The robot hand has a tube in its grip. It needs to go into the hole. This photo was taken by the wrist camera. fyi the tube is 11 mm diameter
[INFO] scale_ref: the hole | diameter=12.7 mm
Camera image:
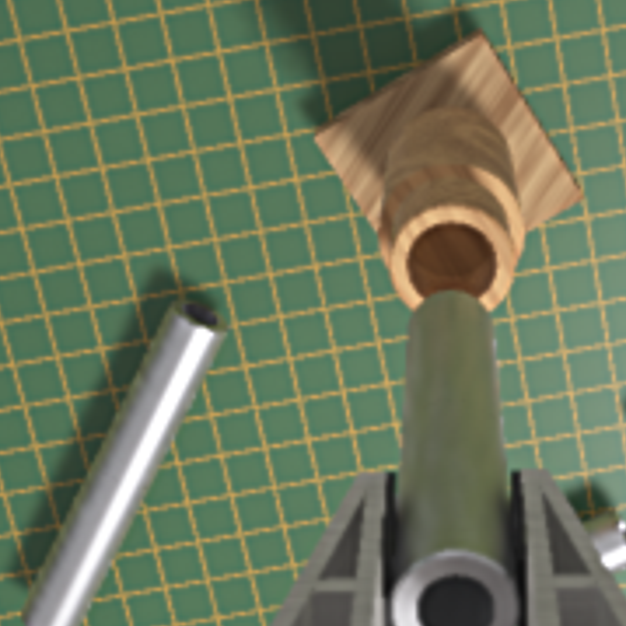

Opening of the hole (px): (451, 265)
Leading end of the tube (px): (450, 332)
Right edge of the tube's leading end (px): (494, 331)
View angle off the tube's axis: 21 degrees
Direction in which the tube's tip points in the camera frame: [-0.04, -0.28, 0.96]
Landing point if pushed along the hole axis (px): (450, 275)
